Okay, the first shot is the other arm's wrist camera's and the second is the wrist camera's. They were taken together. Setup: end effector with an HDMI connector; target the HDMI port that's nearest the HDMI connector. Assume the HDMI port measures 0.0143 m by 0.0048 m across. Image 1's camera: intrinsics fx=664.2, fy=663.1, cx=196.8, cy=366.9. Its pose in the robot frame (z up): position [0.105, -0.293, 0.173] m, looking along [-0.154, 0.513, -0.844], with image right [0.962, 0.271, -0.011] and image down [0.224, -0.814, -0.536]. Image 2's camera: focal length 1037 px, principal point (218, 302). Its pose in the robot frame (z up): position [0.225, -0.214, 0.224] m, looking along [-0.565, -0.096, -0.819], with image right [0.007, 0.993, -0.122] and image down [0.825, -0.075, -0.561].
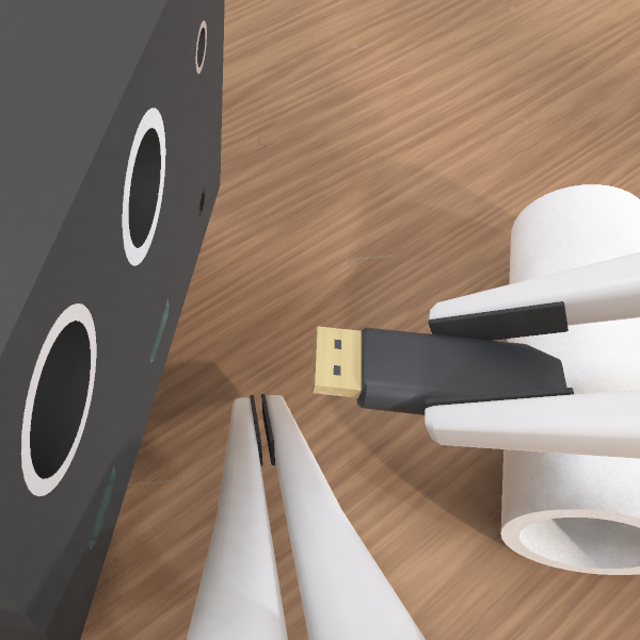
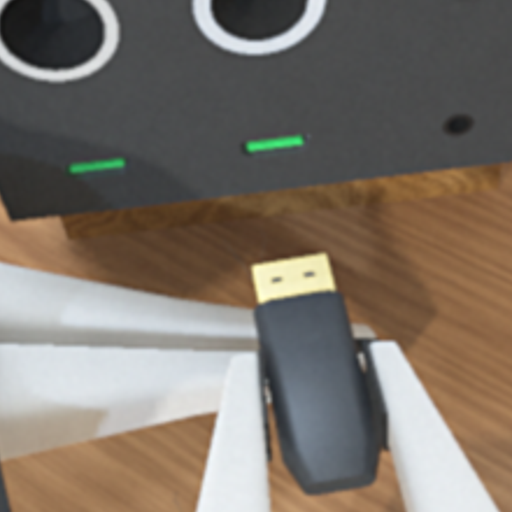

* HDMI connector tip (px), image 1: (313, 361)
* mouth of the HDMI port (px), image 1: (160, 332)
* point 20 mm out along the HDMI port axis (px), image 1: (258, 351)
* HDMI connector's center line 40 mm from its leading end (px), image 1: (525, 384)
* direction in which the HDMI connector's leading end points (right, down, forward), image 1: [-0.99, -0.11, 0.08]
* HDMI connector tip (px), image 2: (289, 266)
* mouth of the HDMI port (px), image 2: (275, 147)
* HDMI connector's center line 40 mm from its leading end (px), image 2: (332, 452)
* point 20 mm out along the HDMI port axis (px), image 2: (283, 222)
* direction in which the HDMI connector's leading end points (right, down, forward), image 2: [-0.14, -0.81, 0.57]
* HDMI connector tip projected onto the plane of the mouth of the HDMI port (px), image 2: (275, 147)
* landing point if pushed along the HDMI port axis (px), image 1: (160, 333)
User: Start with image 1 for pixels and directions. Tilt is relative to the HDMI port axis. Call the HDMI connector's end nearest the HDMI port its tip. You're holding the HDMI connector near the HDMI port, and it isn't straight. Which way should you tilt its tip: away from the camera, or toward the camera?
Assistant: away
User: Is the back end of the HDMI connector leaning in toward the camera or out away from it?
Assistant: away
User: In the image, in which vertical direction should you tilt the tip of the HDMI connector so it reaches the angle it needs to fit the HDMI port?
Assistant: Up
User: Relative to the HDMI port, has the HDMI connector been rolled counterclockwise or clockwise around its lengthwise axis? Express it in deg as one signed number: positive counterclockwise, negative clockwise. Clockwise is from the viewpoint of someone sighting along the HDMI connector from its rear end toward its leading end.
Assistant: -2
